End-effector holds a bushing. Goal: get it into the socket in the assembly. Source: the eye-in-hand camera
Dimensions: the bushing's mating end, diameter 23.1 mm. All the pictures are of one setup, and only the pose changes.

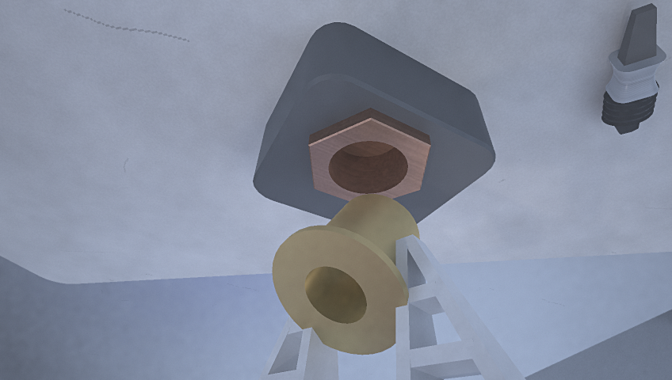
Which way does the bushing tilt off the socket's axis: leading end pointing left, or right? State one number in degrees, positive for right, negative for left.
20
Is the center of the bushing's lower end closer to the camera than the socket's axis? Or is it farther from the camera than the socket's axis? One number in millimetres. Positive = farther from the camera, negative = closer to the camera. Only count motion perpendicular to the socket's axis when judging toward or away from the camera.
1
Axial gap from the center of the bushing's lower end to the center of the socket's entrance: 22 mm

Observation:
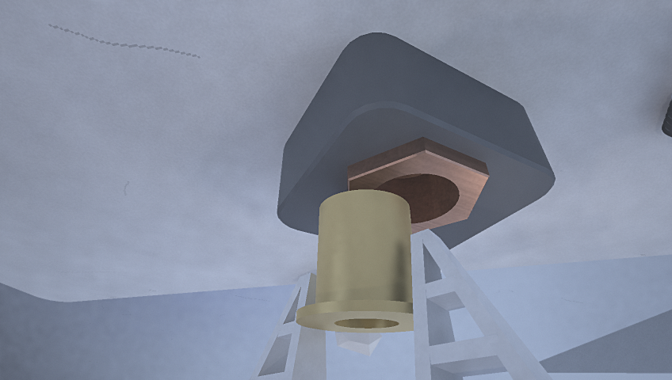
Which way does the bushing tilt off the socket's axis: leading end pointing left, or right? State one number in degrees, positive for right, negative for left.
3
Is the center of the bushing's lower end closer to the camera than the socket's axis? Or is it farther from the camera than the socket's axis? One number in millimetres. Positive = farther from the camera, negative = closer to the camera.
-5
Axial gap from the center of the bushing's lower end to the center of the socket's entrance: 5 mm

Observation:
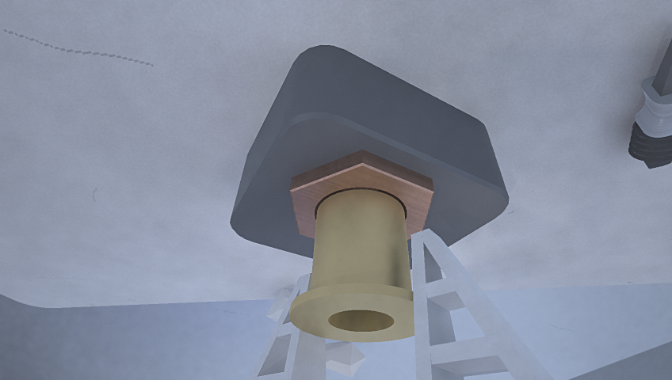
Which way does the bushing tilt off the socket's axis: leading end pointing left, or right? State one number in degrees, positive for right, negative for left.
0
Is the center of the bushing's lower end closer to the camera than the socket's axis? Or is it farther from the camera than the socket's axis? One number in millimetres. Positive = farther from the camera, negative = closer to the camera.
0
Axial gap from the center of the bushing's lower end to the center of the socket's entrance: 0 mm

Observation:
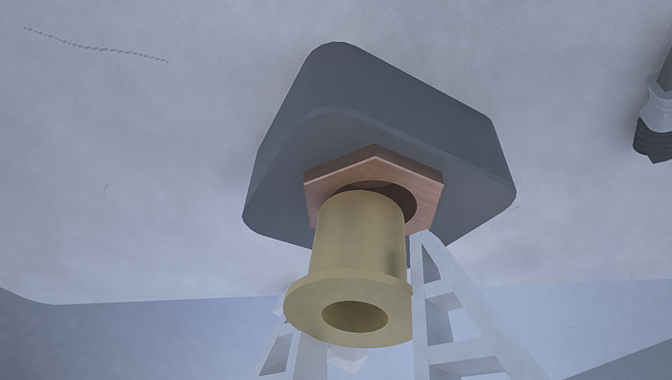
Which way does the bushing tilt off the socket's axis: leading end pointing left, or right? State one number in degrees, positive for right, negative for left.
3
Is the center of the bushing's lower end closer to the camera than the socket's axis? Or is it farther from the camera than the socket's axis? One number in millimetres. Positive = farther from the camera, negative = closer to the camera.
1
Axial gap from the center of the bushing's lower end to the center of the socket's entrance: 3 mm

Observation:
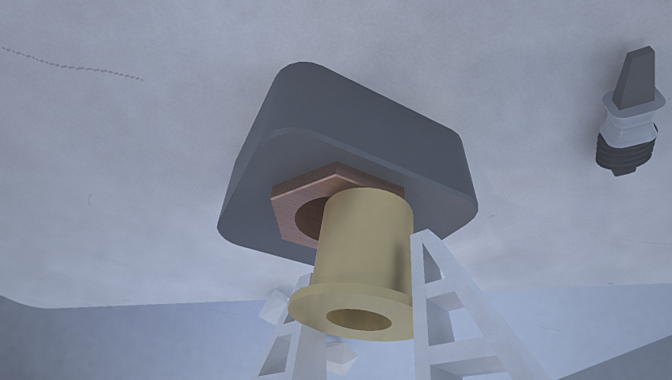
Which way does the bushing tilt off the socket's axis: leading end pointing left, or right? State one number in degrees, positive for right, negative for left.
5
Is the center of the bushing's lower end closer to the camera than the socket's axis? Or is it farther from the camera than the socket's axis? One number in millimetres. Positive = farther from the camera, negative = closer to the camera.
-7
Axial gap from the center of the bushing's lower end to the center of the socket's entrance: 2 mm

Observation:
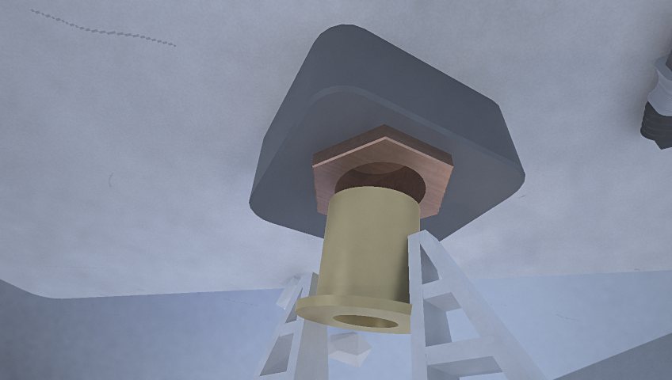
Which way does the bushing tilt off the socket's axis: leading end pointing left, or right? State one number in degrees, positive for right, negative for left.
6
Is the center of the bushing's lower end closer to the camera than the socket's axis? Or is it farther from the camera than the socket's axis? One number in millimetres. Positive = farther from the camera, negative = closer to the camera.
-2
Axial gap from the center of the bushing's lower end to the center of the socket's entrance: 7 mm

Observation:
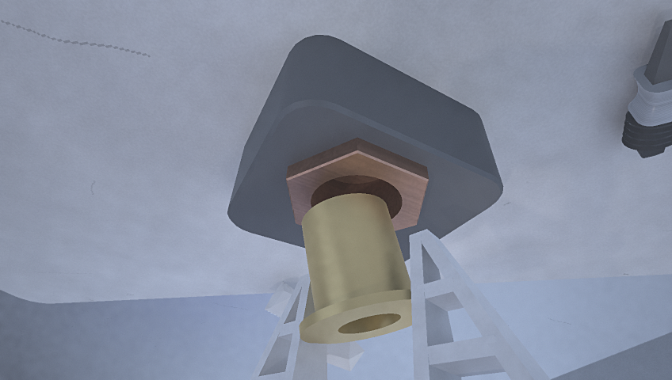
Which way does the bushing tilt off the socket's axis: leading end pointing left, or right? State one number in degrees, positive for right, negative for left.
-12
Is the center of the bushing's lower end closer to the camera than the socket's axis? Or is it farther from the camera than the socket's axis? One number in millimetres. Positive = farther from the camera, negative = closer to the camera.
1
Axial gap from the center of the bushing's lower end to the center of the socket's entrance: 4 mm

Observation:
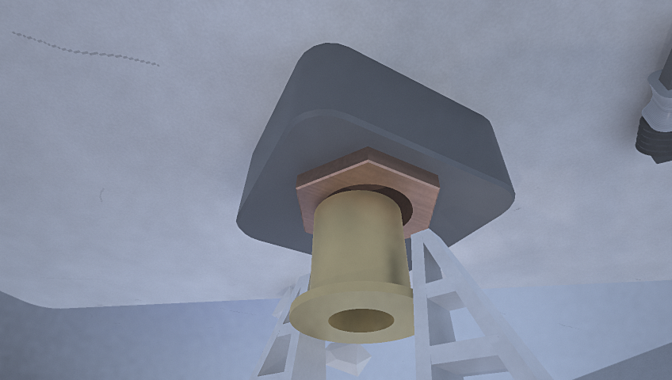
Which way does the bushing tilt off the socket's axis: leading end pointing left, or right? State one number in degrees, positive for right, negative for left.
-2
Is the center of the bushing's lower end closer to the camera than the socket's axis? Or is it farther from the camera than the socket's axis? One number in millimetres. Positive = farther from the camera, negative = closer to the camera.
1
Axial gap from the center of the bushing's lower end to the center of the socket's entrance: 1 mm
